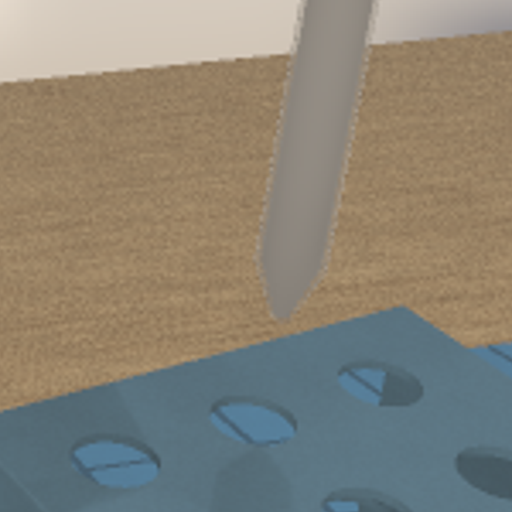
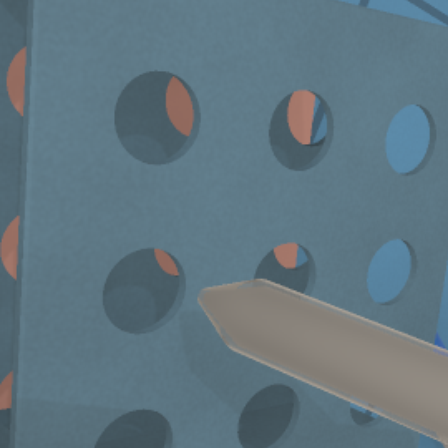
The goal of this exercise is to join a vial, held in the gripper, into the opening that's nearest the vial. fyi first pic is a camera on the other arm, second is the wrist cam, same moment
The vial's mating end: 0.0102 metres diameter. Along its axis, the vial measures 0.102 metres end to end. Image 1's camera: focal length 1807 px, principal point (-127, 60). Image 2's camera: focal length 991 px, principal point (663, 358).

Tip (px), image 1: (280, 318)
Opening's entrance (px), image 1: (253, 419)
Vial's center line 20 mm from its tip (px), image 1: (302, 197)
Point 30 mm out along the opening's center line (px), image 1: (283, 239)
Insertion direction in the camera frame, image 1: [-0.06, 0.92, 0.39]
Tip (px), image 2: (205, 296)
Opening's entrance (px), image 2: (145, 291)
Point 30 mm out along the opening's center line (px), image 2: (290, 354)
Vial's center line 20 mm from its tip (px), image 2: (312, 341)
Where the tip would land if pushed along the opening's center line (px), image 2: (135, 266)
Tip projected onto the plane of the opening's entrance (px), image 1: (265, 407)
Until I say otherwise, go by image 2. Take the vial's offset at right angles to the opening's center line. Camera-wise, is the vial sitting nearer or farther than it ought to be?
nearer
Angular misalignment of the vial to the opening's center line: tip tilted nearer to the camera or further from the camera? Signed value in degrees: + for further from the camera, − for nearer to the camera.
-1
